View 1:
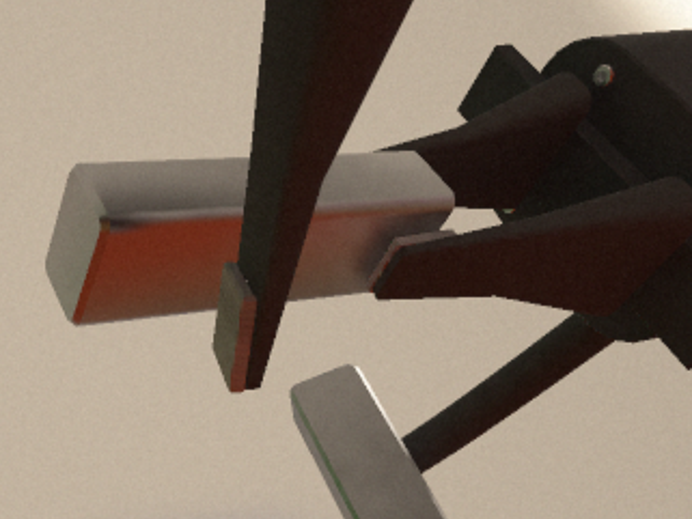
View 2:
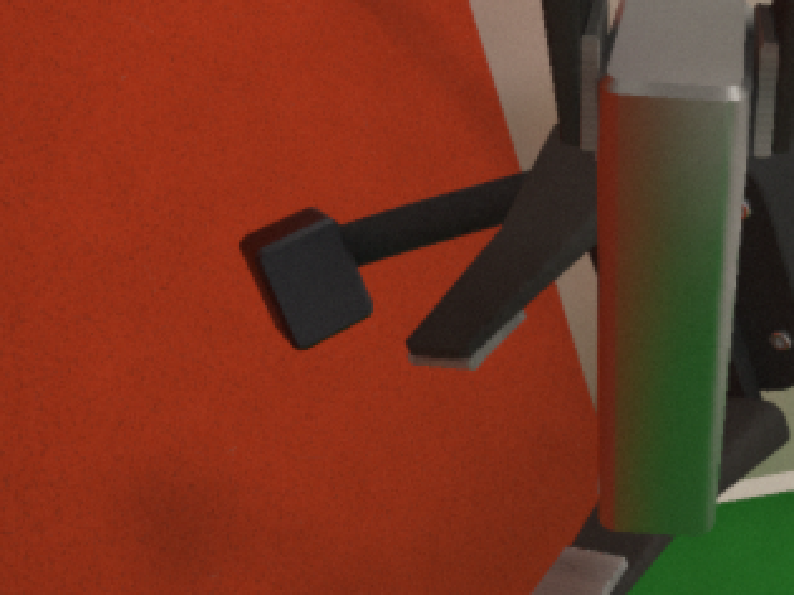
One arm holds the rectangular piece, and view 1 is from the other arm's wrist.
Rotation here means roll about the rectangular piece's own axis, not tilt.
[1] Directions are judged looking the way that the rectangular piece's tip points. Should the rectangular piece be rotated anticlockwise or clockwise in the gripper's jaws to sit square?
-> anticlockwise
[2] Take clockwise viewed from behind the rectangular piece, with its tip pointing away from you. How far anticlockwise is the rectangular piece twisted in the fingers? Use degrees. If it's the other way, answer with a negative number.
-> -3
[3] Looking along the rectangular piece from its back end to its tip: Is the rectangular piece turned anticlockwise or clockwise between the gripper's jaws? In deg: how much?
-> 3 degrees clockwise
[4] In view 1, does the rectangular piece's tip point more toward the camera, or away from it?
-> toward
